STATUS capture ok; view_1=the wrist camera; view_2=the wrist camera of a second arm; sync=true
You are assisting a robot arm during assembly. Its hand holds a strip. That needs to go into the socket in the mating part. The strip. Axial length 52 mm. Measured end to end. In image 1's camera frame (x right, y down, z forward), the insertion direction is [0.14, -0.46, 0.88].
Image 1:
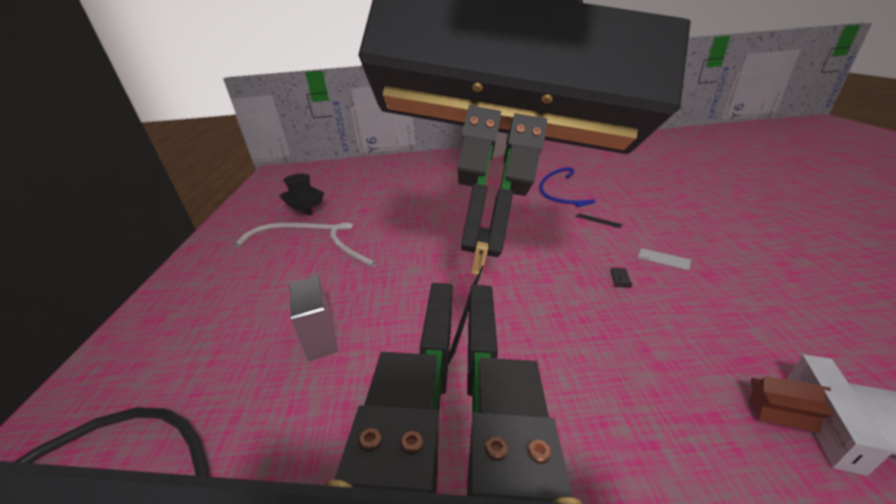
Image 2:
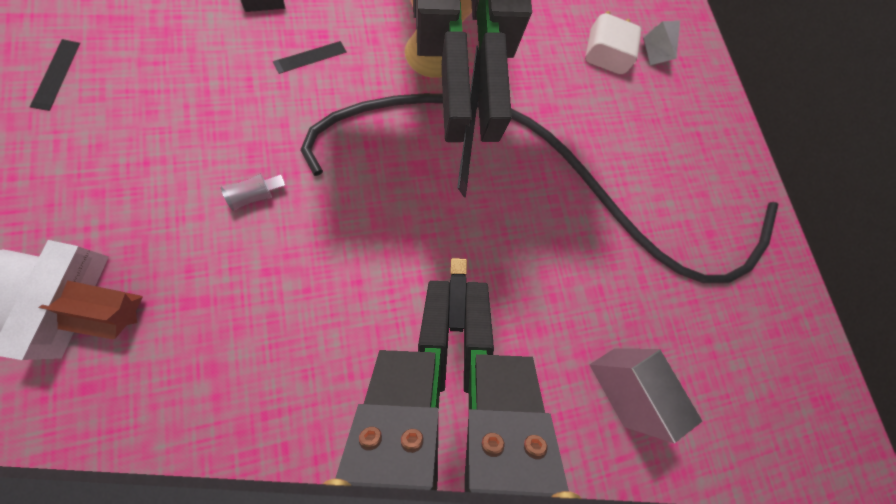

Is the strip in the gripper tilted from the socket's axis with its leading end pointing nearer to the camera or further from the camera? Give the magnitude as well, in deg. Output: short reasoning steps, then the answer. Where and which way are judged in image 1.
Leading end at (477, 275)
50 mm back along its center line: (450, 358)
If it were straight, that would be at (465, 364)
The difference has a component of 2.4 px nearer to the camera
At about 2.58 px/mm, that's 2.4 / 2.58 = 0.9 mm
Its back end leans asin(0.9 / 50) = 1° that way, so its leading end points further from the camera
Answer: 1° further

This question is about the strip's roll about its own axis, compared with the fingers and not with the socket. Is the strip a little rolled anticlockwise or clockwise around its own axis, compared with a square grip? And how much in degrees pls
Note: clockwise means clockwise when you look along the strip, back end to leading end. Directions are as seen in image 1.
20° clockwise

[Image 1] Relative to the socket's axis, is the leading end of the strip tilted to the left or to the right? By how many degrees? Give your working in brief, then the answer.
Leading end at (477, 275)
50 mm back along its center line: (450, 358)
If it were straight, that would be at (465, 364)
The difference has a component of 15.5 px to the left
At about 3.47 px/mm, that's 15.5 / 3.47 = 4.5 mm
Its back end leans asin(4.5 / 50) = 5° that way, so its leading end points to the right
Answer: 5° right

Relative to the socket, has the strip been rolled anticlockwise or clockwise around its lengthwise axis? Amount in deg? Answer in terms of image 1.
13° clockwise

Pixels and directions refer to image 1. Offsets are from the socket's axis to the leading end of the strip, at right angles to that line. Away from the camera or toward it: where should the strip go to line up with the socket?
Away from it

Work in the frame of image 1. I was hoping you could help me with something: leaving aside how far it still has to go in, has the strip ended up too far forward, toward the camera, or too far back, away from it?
forward
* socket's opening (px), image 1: (479, 261)
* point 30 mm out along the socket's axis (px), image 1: (473, 297)
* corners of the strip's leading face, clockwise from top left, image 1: (482, 265), (483, 265), (473, 286), (471, 285)
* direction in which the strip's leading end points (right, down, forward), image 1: [0.23, -0.42, 0.88]
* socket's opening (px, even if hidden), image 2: (458, 261)
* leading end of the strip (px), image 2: (461, 192)
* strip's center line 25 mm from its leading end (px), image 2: (470, 125)
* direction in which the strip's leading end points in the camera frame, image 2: [-0.13, 0.98, -0.13]
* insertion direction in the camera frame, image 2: [-0.04, 0.99, -0.15]
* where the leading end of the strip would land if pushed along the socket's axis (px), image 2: (459, 259)
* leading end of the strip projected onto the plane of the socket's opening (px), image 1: (481, 250)

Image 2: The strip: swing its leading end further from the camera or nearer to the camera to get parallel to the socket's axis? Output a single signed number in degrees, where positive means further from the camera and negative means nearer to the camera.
-1

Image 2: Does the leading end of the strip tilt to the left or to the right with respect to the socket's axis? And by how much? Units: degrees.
5° left
